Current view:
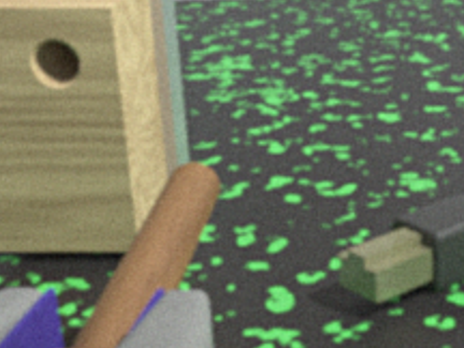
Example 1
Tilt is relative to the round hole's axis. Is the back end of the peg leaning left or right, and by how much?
Right, 4°
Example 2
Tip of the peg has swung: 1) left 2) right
1
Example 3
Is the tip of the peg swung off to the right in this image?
No.
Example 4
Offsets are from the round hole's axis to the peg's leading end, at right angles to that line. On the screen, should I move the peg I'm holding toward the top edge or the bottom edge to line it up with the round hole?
top
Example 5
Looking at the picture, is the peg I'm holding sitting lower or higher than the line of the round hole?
lower
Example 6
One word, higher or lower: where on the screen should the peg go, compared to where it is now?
higher
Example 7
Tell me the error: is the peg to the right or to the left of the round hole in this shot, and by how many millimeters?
To the right, 35.7 millimeters
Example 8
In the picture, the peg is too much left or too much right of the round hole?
Too much right
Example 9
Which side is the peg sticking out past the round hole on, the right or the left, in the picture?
right
